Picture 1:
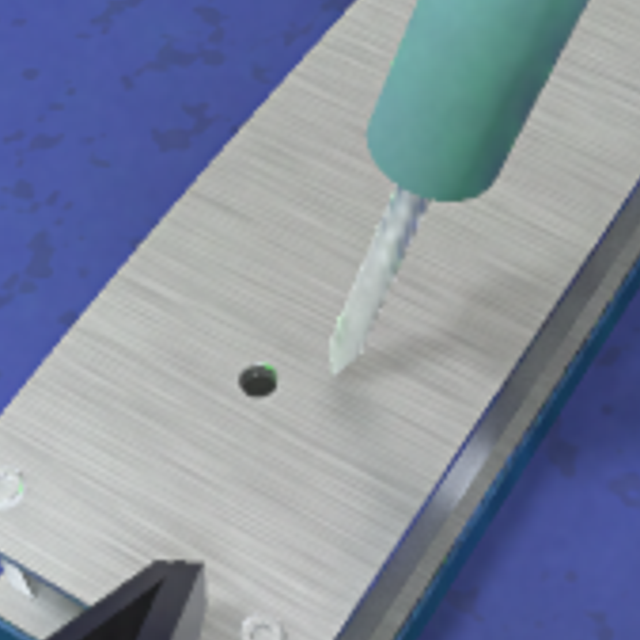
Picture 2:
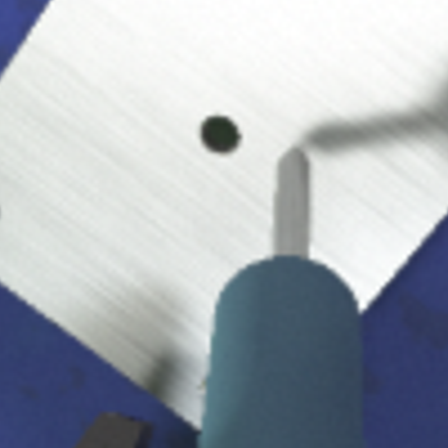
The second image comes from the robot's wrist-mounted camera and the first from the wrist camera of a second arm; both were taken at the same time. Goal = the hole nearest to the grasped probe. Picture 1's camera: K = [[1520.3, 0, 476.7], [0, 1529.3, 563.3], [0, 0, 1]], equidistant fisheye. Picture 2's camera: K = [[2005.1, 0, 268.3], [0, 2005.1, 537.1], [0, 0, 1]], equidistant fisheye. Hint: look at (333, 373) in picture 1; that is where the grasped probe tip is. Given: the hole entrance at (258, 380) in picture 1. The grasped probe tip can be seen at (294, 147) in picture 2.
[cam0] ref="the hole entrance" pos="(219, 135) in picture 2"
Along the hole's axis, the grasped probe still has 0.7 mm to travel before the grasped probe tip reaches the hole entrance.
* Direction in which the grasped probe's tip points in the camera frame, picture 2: [0.03, -0.56, 0.83]
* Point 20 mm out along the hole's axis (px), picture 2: (149, 223)
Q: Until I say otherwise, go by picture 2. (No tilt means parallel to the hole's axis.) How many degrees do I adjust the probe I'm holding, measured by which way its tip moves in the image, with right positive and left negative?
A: 14°
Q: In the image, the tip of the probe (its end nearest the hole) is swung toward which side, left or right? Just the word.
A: left
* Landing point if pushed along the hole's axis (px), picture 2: (296, 144)
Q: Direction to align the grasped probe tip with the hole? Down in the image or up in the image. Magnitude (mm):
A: Up, 0.1 mm
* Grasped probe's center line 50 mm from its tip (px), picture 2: (282, 425)
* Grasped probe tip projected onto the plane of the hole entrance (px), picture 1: (333, 377)
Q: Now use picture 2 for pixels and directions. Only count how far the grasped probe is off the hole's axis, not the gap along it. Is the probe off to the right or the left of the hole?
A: It's off to the right.
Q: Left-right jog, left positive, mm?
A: 7.5 mm
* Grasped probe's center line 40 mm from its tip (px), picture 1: (454, 102)
